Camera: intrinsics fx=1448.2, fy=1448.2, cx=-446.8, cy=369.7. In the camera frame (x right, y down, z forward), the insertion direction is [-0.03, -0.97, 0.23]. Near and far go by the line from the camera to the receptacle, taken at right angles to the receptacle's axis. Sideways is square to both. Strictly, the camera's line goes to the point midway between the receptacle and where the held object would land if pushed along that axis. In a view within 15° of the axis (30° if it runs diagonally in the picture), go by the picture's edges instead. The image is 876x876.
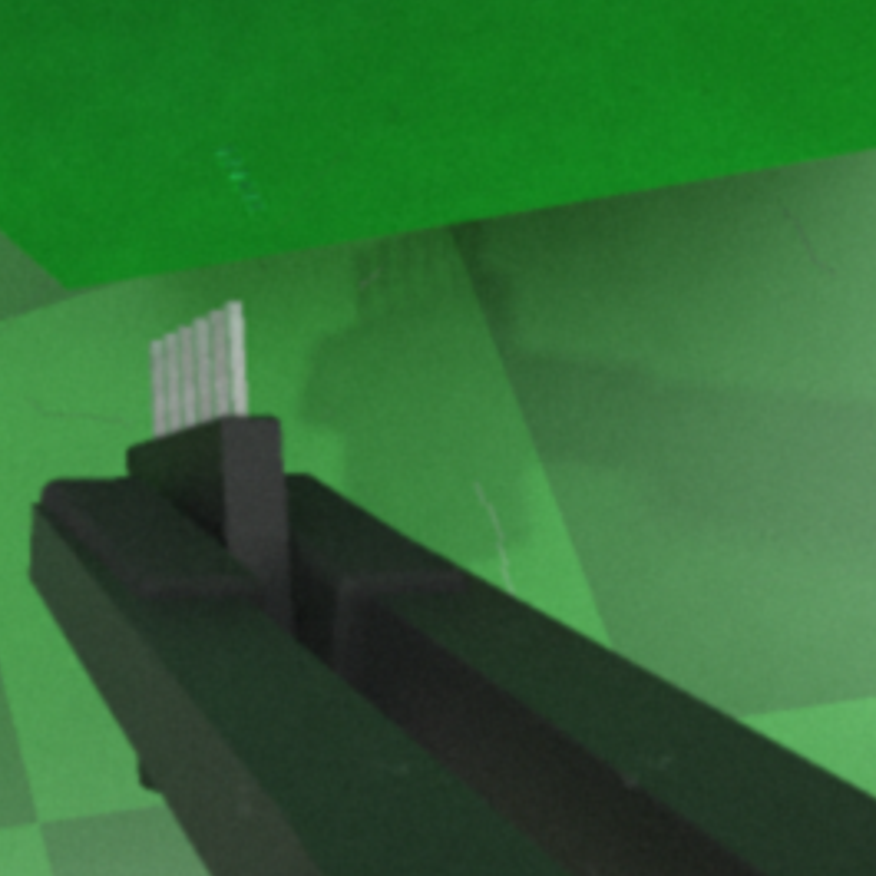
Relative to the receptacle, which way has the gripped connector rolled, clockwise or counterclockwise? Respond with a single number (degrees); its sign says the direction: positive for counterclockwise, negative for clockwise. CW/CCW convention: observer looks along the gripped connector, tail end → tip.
-31.4

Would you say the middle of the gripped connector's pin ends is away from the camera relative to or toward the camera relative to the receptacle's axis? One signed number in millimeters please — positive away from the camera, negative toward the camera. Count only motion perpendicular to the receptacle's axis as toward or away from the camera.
+1

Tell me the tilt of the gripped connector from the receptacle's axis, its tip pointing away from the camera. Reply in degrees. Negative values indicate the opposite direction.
-2.1

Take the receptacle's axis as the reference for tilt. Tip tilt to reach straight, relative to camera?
2.1° away from the camera.

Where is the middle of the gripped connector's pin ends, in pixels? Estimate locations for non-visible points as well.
(191, 323)

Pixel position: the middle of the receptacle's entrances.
(241, 179)

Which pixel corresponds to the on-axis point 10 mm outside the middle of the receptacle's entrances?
(262, 325)

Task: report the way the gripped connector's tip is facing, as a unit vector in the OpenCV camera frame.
[0.03, -0.99, 0.17]

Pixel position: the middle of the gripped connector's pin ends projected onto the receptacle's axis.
(260, 312)

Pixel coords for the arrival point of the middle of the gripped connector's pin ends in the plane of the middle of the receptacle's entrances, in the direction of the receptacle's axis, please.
(174, 193)

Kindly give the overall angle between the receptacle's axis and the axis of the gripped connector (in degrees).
4.9°

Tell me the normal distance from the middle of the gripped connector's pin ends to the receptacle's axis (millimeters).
4 mm
